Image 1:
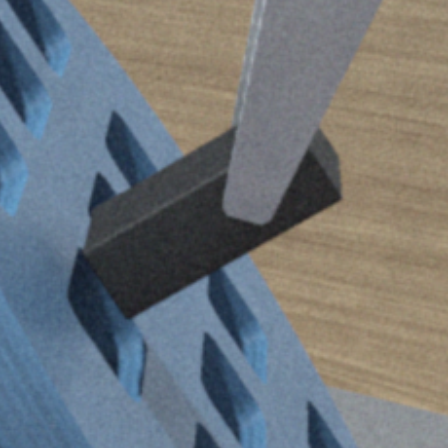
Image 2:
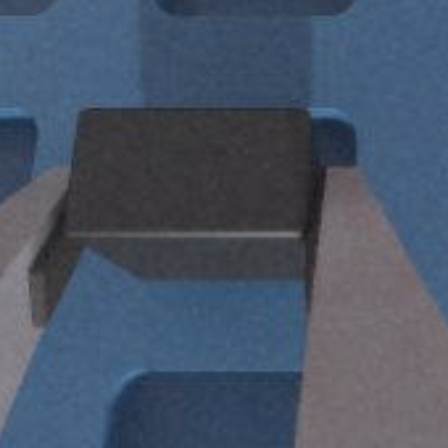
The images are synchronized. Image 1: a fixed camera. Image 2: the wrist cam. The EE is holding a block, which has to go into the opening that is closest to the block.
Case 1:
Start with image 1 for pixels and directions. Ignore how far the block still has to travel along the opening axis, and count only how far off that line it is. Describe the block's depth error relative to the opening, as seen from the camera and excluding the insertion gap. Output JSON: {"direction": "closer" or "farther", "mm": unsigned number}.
{"direction": "closer", "mm": 1.6}
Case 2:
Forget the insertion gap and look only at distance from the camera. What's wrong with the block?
Too close to the camera.
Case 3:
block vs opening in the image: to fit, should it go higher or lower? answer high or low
low
